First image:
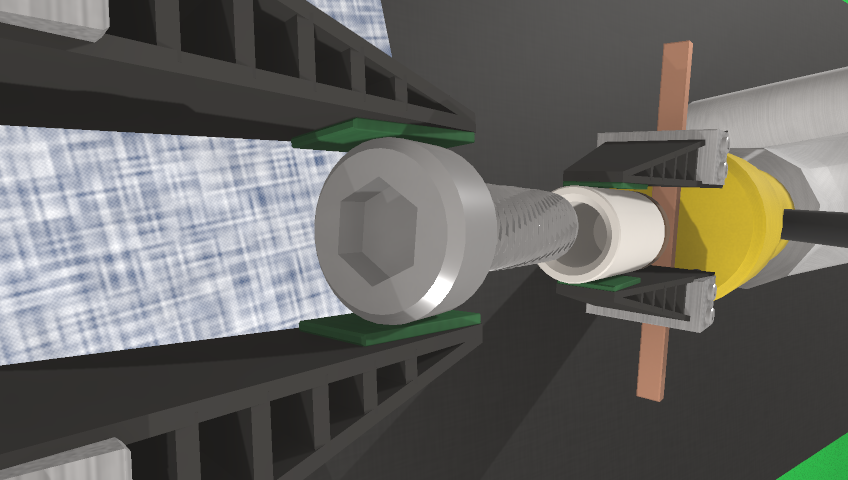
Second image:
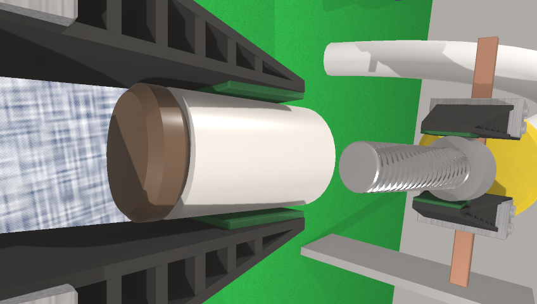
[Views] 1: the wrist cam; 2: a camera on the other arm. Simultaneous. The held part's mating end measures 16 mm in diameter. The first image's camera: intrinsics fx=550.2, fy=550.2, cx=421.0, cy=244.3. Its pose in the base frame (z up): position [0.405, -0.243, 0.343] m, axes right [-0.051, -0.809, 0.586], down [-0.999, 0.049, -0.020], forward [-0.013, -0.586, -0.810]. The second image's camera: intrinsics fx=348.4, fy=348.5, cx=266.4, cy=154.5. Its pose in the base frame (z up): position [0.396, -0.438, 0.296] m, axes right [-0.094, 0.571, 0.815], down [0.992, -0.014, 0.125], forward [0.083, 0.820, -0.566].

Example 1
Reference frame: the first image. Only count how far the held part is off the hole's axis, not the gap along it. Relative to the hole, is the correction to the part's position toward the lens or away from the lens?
Away from the lens

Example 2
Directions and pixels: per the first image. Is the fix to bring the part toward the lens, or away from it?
Away from the lens, 4 mm.

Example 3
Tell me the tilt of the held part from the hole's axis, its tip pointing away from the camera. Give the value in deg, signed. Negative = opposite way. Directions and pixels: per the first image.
6

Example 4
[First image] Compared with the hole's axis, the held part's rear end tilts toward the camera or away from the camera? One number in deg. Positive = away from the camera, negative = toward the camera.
-6

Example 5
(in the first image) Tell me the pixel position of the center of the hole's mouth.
(571,234)

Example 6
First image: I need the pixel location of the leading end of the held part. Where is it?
(545,226)

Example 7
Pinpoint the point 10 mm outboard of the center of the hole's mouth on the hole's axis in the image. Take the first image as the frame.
(553,235)

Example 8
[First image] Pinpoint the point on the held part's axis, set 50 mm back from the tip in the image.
(425,230)

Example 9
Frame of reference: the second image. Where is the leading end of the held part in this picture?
(356,167)

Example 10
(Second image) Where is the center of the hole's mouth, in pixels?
(297,156)

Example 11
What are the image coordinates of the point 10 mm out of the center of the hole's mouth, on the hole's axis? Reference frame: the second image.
(322,156)

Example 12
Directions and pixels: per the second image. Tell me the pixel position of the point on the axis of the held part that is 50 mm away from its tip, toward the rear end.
(447,168)

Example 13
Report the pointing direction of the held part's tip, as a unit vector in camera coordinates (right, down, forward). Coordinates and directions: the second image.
[-0.83, -0.03, -0.56]

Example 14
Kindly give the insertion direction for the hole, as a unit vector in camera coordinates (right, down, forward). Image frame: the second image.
[-0.76, -0.02, -0.65]

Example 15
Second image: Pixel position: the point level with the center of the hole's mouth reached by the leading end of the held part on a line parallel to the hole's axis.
(306,167)

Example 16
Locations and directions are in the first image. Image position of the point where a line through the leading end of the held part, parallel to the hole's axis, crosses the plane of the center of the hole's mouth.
(583,224)

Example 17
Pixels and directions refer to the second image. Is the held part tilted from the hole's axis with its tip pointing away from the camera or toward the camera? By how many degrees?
away, 6°

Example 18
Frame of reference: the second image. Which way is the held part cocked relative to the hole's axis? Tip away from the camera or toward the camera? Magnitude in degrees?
away, 6°
